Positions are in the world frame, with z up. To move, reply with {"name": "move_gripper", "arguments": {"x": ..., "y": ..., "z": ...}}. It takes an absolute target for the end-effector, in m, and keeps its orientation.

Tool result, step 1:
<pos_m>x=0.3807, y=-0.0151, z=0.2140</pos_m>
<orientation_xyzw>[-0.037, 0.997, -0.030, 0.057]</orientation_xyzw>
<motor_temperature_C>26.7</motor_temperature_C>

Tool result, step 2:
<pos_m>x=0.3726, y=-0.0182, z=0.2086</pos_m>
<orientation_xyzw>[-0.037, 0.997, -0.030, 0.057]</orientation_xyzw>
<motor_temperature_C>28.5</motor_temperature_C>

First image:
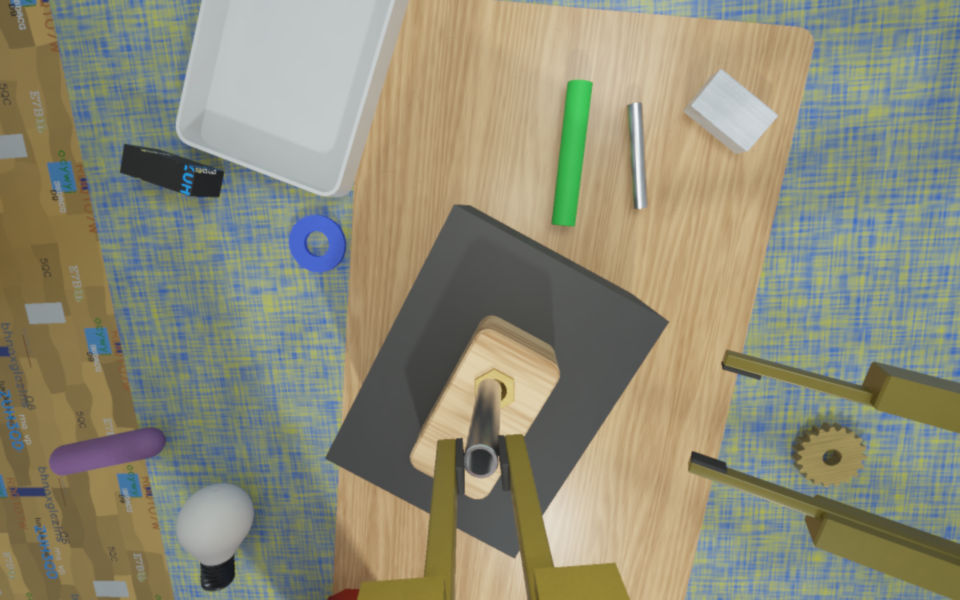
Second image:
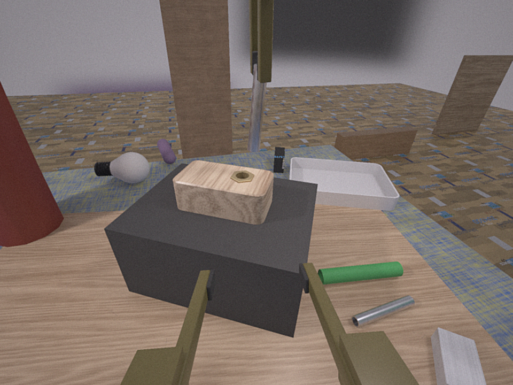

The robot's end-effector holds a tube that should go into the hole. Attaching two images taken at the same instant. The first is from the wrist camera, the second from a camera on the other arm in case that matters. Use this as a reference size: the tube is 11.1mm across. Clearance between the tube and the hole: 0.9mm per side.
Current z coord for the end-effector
0.2086
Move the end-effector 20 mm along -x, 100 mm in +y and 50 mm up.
{"name": "move_gripper", "arguments": {"x": 0.3526, "y": 0.0818, "z": 0.2586}}
